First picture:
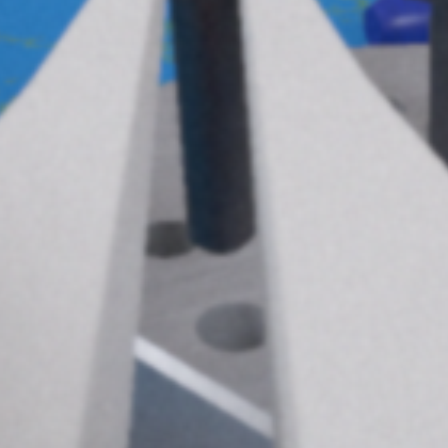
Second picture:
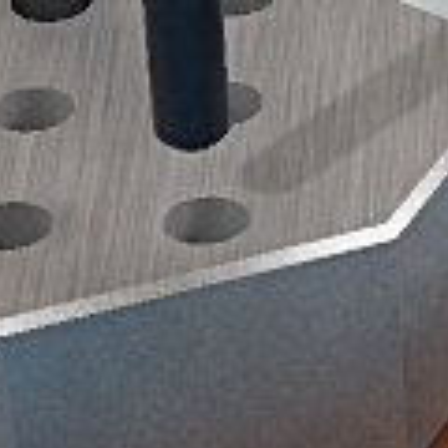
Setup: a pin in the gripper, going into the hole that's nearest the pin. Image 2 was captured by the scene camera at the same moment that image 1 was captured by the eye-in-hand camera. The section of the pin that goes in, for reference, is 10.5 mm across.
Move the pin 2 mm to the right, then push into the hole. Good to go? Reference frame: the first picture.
Not yet. Tilt the pin's rear end 3 degrees to the right and 3 degrees away from the viewer, pivoting on its leading end. Then make that move, and slide it straight in.
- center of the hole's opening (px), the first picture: (235, 326)
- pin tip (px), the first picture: (222, 242)
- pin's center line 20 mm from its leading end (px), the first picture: (214, 119)
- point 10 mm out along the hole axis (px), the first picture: (234, 265)
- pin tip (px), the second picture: (192, 137)
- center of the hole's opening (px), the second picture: (206, 220)
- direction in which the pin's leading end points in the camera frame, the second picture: [0.04, 0.69, 0.72]
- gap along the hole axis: 14 mm
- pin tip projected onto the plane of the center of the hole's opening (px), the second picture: (201, 226)
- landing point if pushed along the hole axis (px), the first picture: (224, 327)
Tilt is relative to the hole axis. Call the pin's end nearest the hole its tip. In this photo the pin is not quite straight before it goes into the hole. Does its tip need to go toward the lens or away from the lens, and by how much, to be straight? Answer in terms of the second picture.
Toward the lens, 4°
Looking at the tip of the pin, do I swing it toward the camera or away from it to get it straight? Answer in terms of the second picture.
Toward
